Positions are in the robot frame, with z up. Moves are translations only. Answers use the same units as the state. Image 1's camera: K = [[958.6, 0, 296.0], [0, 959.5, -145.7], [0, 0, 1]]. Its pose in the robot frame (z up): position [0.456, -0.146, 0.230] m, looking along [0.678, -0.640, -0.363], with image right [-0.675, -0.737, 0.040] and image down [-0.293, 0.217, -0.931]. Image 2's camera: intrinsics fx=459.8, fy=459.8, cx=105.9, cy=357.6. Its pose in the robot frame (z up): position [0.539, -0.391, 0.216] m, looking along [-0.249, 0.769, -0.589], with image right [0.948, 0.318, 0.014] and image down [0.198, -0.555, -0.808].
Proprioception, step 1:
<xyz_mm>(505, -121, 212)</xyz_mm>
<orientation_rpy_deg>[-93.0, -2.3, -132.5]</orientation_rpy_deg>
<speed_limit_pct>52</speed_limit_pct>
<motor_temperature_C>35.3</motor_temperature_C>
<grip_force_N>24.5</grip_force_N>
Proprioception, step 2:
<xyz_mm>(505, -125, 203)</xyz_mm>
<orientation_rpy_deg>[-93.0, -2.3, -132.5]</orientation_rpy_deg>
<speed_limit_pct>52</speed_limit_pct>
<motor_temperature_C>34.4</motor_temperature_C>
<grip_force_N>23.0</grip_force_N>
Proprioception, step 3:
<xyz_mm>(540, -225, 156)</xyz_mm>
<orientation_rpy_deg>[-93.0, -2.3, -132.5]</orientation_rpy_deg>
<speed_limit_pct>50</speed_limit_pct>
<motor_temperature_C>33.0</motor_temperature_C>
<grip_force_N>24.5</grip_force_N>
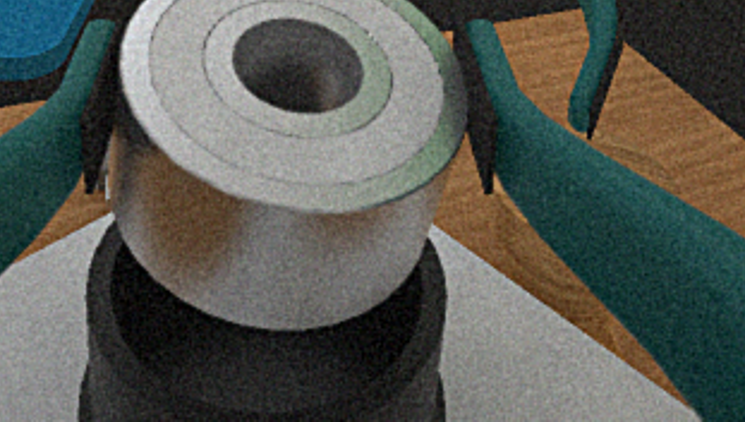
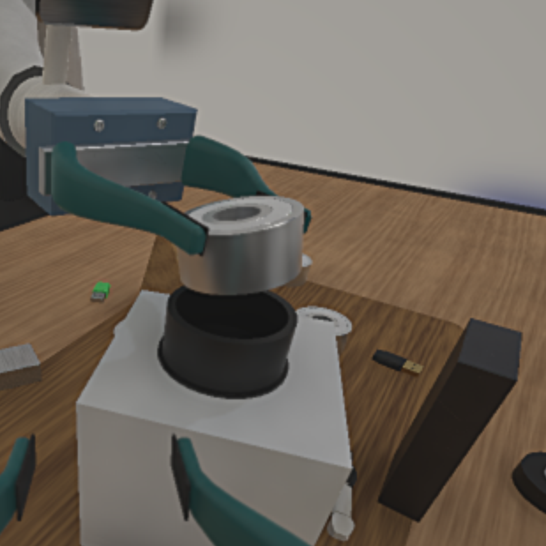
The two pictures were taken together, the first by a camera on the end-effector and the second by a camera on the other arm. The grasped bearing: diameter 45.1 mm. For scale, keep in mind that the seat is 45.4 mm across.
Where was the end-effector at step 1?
(505, -121, 212)
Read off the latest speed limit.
50%
